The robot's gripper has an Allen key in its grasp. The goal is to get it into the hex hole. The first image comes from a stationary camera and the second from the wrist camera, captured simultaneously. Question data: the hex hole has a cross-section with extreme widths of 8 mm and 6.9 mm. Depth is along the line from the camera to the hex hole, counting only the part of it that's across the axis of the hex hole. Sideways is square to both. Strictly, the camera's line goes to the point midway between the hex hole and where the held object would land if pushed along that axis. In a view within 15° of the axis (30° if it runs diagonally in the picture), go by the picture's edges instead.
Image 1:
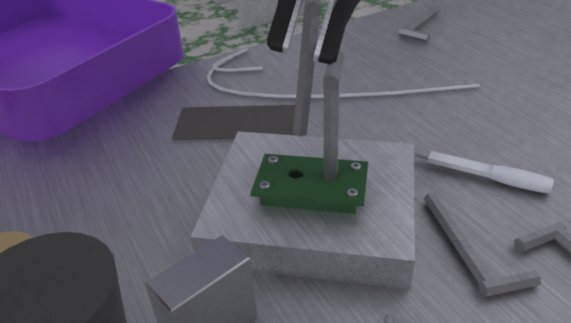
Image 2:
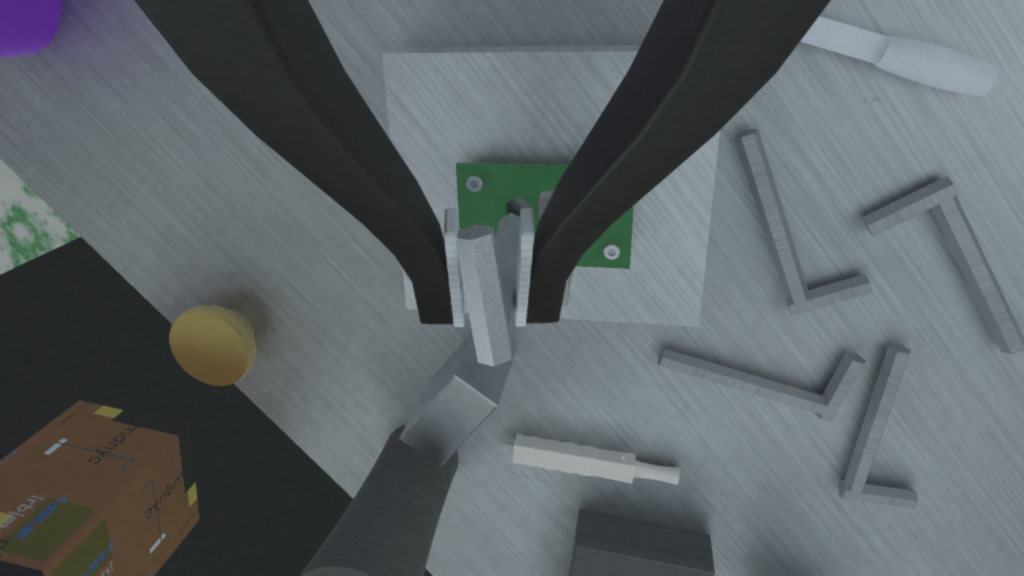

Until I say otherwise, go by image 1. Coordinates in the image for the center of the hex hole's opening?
[295, 173]

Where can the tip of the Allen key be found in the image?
[299, 132]

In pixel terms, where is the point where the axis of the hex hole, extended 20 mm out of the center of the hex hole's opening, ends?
[294, 138]

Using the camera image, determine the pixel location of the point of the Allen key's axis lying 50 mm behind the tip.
[310, 28]

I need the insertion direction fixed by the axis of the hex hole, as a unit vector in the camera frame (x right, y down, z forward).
[0.04, 0.79, 0.61]

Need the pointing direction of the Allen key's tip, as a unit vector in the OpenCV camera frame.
[-0.06, 0.77, 0.63]

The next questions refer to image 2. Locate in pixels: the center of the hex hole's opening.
[518, 210]

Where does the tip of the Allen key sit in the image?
[512, 225]

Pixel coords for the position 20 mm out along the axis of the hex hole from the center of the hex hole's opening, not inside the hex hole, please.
[506, 234]

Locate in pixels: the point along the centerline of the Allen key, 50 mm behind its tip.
[496, 315]

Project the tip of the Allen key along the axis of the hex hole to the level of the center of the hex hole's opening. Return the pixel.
[524, 200]

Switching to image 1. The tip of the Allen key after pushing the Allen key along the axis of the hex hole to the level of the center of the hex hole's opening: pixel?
[301, 169]

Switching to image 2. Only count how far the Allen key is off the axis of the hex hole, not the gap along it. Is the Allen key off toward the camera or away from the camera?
toward the camera

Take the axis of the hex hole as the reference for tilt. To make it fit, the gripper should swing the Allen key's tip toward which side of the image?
Right

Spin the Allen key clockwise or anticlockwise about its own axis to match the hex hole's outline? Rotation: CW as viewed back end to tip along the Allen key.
Clockwise

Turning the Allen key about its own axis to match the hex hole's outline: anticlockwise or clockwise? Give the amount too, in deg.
Clockwise, 6.8 degrees

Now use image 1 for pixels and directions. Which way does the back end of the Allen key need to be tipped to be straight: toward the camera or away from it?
The back end needs to be tipped away from the camera.

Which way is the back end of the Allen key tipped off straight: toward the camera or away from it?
The back end is tipped toward the camera.
